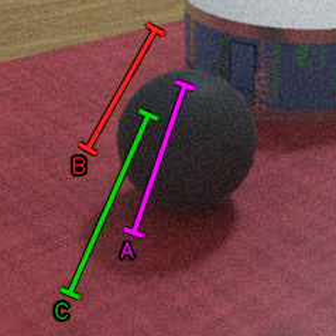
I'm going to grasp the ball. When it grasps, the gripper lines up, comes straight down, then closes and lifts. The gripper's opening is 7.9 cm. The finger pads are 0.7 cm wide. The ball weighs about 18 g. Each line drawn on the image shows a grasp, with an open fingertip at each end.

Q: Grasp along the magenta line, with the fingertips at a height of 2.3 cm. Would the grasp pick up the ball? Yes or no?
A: Yes
